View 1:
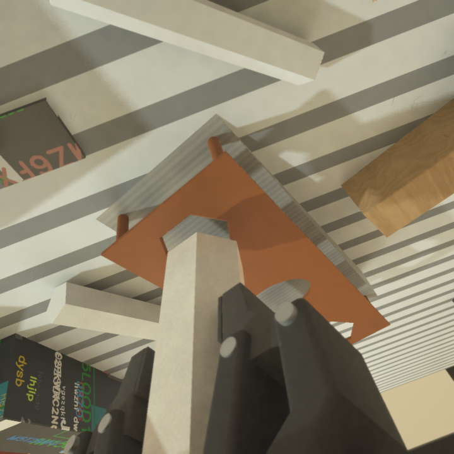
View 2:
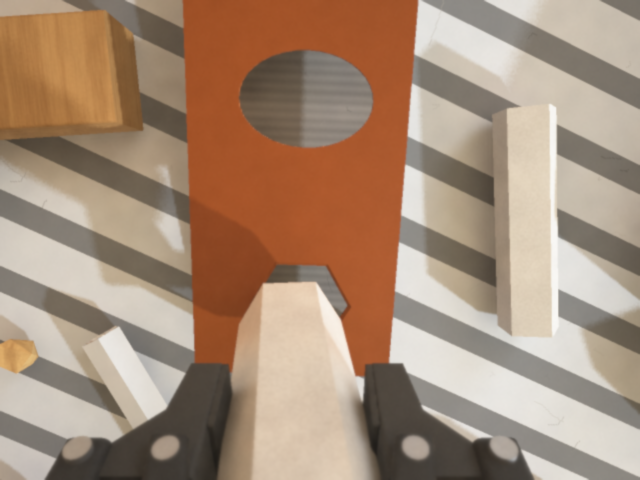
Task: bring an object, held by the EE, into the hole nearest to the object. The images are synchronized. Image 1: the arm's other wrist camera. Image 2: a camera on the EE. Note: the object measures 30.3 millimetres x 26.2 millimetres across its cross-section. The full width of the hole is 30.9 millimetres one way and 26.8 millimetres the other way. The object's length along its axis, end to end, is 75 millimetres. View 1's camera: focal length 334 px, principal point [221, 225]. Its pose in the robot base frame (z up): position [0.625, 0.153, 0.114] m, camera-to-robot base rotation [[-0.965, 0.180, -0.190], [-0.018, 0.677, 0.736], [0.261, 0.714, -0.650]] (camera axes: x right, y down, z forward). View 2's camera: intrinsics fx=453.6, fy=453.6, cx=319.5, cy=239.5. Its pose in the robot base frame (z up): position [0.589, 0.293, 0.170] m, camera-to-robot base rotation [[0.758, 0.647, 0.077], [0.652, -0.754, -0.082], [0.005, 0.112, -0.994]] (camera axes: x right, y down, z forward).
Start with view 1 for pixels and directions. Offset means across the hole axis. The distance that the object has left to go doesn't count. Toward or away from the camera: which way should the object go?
Away from the camera

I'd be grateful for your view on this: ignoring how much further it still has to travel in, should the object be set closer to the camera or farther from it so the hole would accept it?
farther

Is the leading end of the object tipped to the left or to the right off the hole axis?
right

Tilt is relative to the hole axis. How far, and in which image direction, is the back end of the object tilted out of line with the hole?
8° to the left

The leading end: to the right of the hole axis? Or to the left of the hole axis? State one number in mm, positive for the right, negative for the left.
+1.8

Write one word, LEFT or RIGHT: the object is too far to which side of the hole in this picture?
RIGHT

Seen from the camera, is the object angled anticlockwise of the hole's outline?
Yes

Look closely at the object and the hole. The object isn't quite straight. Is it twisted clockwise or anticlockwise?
anticlockwise

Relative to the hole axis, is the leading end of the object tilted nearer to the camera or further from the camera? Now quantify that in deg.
3° further

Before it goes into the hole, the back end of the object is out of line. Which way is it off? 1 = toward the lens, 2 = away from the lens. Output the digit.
1
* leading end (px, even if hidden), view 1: [206, 258]
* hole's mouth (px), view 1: [198, 243]
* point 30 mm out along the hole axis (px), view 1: [209, 302]
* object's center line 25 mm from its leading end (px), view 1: [206, 312]
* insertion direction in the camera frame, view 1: [-0.18, -0.65, 0.74]
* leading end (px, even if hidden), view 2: [290, 320]
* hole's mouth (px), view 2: [300, 305]
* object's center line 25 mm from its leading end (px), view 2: [293, 372]
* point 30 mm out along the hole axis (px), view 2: [295, 349]
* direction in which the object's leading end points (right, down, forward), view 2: [-0.09, -0.35, 0.93]
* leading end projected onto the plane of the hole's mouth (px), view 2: [292, 306]
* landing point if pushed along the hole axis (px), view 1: [202, 239]
